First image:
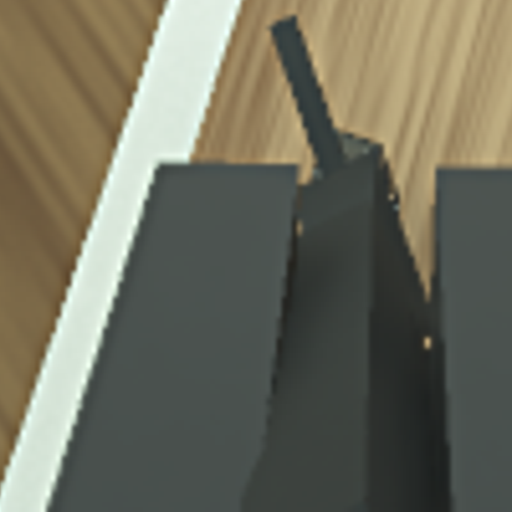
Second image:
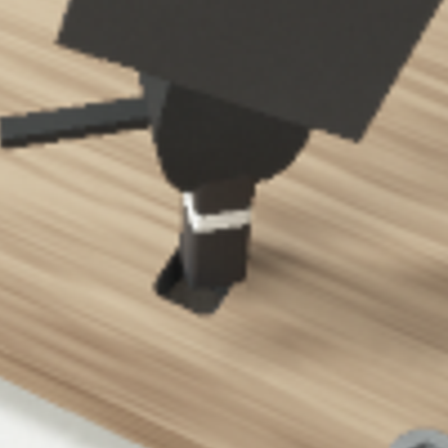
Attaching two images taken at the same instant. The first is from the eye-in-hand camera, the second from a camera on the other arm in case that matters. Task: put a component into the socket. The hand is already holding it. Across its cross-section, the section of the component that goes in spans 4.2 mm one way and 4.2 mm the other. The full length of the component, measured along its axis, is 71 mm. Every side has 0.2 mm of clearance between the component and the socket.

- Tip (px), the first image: [366, 184]
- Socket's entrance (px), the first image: [346, 170]
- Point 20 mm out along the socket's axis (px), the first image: [340, 240]
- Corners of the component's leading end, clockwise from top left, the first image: [330, 168], [381, 144], [401, 200], [350, 224]
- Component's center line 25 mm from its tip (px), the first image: [362, 279]
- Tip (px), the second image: [212, 264]
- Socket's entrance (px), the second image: [195, 280]
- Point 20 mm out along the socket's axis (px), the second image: [208, 110]
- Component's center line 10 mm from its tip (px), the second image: [219, 183]
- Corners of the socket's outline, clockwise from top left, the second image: [182, 244], [239, 270], [209, 317], [152, 290]
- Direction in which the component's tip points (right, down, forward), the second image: [0.05, 0.55, 0.83]
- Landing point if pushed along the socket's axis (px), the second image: [212, 265]
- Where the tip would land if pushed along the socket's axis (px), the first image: [366, 183]
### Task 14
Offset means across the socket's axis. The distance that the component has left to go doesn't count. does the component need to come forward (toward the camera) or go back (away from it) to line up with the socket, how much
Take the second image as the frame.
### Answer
forward, 1.4 mm
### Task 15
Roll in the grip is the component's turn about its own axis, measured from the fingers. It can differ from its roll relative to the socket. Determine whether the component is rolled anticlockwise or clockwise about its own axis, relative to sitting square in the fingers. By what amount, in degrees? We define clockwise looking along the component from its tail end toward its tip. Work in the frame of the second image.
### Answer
23.7° anticlockwise
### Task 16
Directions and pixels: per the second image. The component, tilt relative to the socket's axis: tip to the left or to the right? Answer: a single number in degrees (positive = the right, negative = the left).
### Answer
0.0
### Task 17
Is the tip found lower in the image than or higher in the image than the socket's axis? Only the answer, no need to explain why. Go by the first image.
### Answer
Lower
